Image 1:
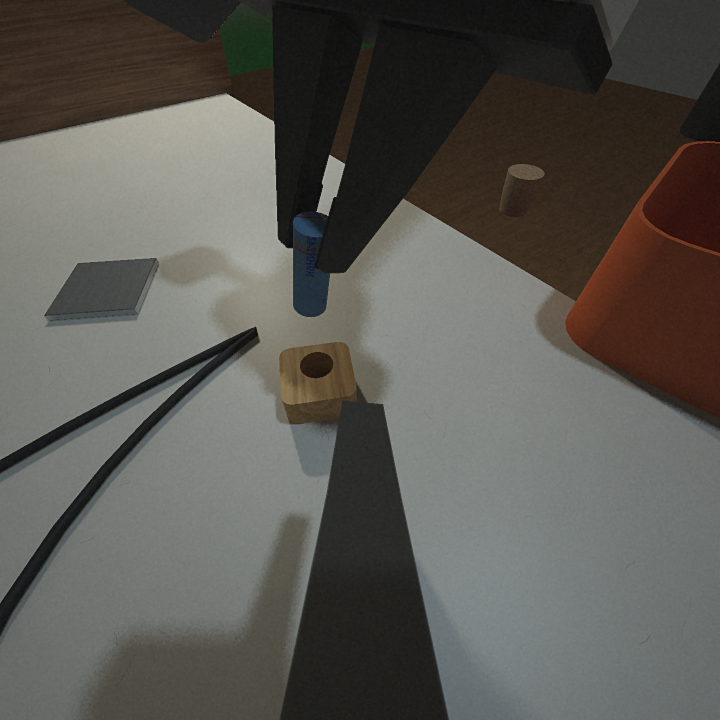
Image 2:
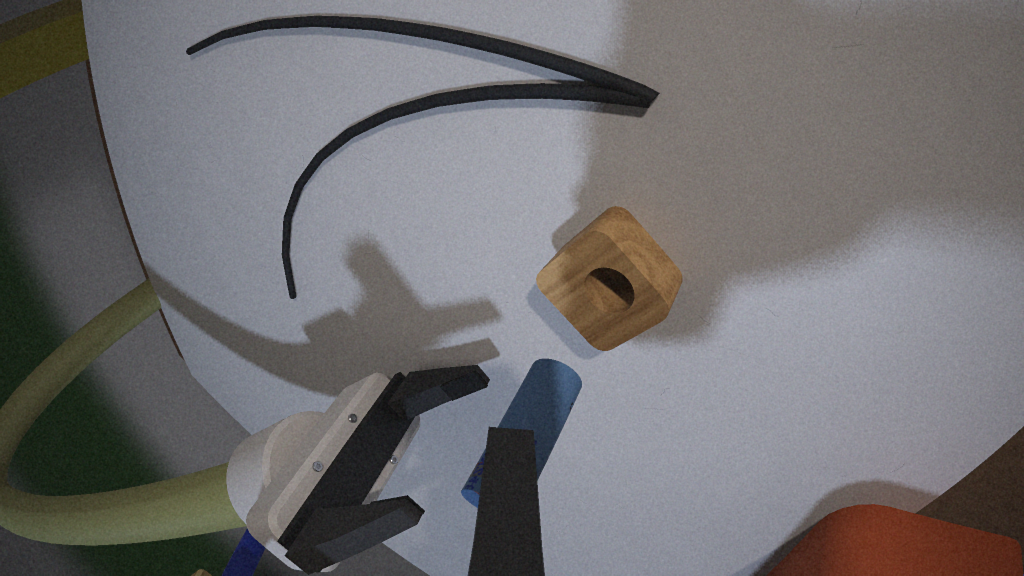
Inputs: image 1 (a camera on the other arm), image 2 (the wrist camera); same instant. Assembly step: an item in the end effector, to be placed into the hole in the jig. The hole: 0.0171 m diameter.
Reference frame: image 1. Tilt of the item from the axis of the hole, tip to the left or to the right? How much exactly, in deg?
Left, 8.4°
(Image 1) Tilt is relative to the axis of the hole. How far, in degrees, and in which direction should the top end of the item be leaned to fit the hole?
8.4° to the left
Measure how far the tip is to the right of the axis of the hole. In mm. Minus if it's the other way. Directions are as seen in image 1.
1
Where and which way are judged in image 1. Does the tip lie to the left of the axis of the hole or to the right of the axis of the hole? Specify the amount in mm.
Right, 1 mm
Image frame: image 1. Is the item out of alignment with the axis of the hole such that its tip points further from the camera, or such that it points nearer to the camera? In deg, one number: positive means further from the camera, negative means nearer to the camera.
5.1
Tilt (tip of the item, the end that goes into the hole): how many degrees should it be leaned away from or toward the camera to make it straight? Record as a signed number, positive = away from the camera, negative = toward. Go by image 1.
-5.1°
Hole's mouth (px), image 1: (316, 364)
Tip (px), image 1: (309, 304)
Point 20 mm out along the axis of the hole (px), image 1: (312, 338)
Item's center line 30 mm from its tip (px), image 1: (313, 244)
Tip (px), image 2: (556, 376)
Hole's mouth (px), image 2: (608, 291)
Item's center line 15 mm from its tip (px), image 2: (532, 423)
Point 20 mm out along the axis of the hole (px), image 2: (584, 327)
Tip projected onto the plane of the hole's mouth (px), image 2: (611, 293)
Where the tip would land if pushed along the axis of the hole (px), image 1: (319, 364)
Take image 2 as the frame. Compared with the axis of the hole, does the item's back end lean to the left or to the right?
Right
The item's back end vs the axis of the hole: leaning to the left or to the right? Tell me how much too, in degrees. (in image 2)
Right, 6.6°
